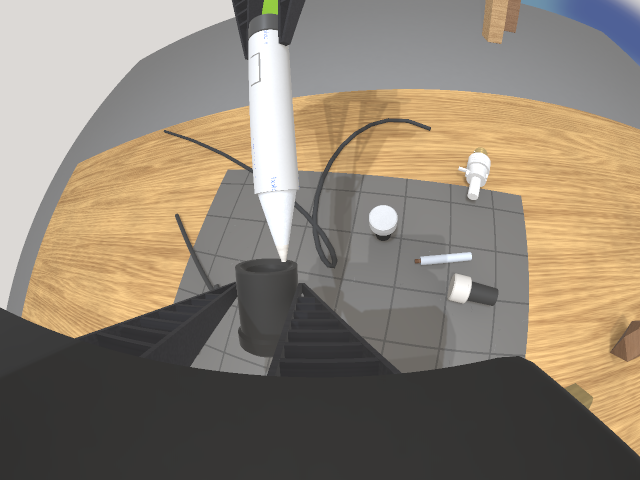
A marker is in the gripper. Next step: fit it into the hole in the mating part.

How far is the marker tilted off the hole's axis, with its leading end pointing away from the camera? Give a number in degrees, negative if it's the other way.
-3
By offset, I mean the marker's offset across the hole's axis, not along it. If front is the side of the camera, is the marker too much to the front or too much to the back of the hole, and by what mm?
Too much to the front, 3.4 mm.
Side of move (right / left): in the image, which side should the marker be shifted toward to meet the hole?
Left
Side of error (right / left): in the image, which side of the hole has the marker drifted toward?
Right
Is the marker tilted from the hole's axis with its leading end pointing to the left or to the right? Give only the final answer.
Right
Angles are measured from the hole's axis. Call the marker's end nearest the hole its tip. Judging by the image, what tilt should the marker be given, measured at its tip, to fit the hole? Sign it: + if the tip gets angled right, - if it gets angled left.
-5°
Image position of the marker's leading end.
(283, 261)
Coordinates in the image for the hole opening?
(266, 265)
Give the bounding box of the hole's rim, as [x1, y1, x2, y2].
[244, 260, 288, 271]
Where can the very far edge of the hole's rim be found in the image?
(266, 260)
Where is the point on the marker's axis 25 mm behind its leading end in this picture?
(278, 202)
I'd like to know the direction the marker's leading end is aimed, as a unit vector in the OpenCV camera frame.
[0.09, 0.99, 0.12]
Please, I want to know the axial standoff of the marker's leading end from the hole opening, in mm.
2.2
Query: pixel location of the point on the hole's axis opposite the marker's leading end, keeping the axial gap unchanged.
(266, 260)
